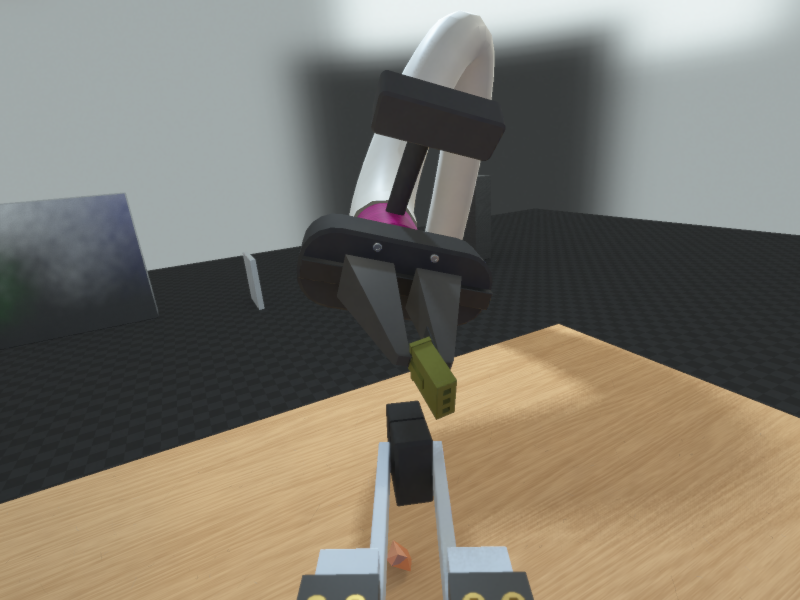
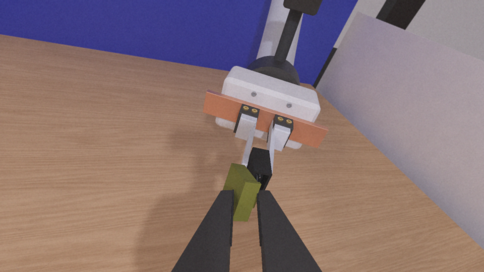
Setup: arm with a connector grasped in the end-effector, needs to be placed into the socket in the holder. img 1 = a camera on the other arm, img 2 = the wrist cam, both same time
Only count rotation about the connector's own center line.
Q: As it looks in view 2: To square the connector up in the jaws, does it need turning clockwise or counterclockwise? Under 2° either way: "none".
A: counterclockwise
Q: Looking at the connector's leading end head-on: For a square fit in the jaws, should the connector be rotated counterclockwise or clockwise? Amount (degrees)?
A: clockwise, 19°
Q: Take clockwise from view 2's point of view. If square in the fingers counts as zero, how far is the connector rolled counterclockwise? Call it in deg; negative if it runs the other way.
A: -19
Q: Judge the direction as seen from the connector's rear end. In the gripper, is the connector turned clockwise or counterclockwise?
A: clockwise
